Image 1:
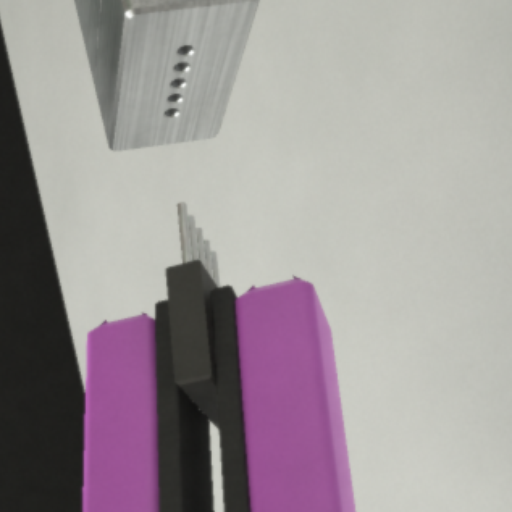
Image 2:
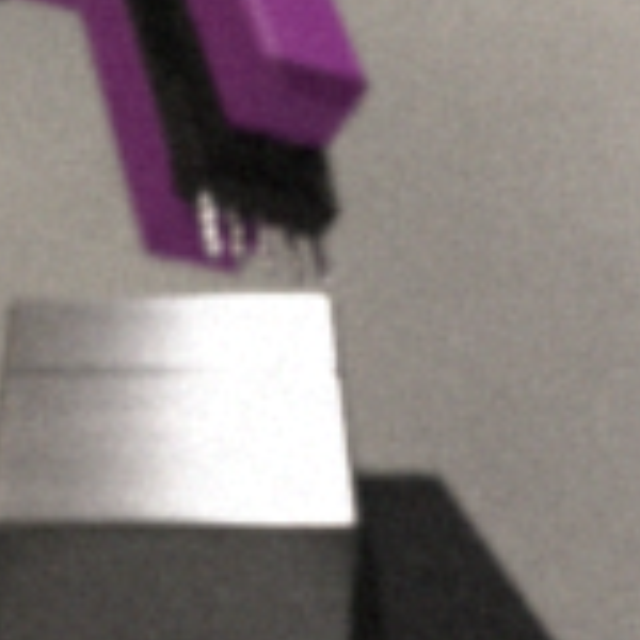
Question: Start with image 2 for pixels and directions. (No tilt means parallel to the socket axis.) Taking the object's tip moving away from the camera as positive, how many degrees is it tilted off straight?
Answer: 9°
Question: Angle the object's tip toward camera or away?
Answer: toward
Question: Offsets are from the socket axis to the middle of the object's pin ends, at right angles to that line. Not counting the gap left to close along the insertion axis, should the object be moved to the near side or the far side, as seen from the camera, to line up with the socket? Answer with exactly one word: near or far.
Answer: near
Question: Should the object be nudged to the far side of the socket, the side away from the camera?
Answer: No
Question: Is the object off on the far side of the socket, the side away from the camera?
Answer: Yes
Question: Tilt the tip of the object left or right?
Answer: Left
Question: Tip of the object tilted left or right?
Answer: Right
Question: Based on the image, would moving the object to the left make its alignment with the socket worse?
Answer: No
